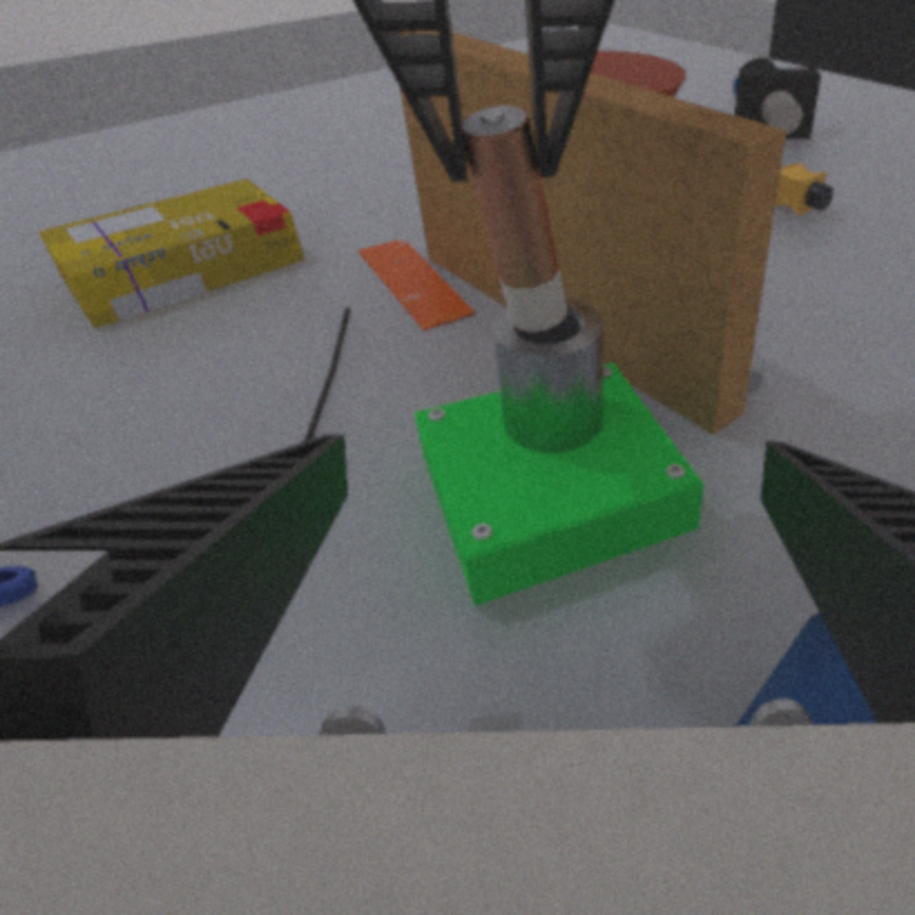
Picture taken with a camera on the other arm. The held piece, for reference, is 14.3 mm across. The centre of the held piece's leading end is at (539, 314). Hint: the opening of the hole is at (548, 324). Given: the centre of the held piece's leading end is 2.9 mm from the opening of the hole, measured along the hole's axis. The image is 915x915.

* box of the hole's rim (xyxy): [516, 307, 580, 342]
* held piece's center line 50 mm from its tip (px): (493, 120)
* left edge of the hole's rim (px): (516, 326)
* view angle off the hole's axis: 57.4 degrees
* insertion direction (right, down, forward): [-0.01, 0.78, 0.62]
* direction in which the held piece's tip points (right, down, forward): [0.11, 0.70, 0.71]
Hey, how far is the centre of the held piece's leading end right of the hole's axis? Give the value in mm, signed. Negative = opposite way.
-2.1
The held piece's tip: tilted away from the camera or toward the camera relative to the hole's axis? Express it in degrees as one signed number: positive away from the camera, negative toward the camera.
6.0
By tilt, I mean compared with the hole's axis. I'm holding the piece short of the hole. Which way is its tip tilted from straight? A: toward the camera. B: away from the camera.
B
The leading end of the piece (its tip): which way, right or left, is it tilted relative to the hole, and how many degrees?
Right, 7.3°
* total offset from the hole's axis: 2.2 mm
